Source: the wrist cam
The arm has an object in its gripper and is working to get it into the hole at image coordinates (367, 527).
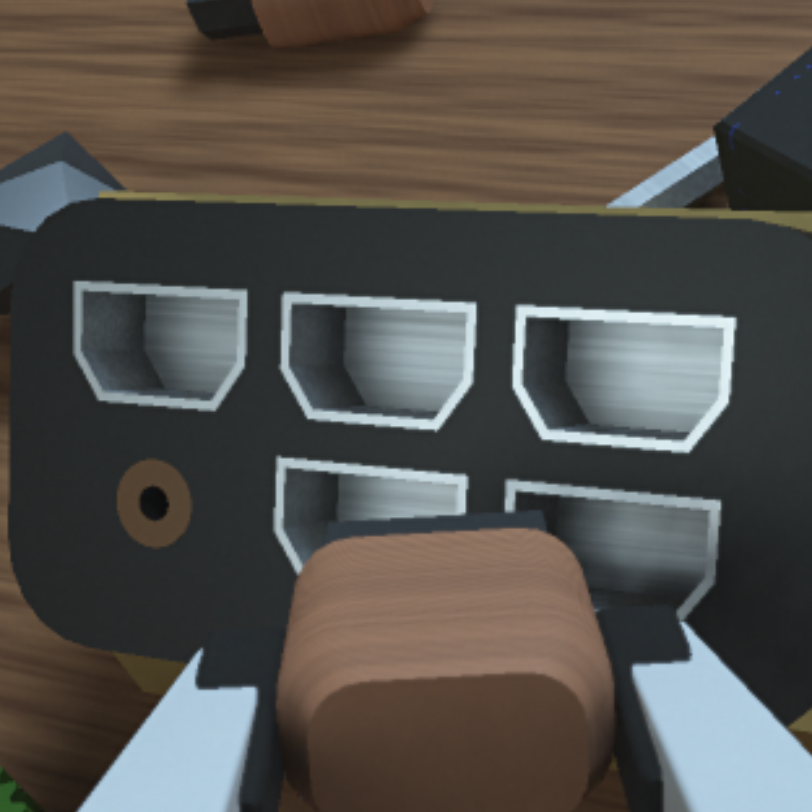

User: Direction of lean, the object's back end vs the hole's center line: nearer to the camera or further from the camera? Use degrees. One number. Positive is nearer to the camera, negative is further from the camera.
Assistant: 22

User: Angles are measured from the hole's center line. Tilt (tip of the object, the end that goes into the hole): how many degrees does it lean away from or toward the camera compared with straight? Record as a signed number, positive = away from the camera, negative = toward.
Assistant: 22°

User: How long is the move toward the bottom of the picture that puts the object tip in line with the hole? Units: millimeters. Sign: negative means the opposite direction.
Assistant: -6

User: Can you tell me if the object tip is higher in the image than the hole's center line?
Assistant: No
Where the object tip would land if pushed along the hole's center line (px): (508, 548)

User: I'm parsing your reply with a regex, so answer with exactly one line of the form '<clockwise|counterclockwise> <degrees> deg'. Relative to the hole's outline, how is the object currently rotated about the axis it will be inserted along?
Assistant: counterclockwise 4 deg
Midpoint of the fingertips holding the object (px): (442, 655)
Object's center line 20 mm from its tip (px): (442, 646)
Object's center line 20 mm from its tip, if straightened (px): (337, 597)
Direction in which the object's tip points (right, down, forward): [-0.02, -0.33, 0.94]

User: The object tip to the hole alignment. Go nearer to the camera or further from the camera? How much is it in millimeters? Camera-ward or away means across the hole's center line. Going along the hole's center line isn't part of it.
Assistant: 15 mm further

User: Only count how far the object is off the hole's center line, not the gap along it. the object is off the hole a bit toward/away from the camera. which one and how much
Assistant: toward, 15 mm
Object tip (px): (437, 568)
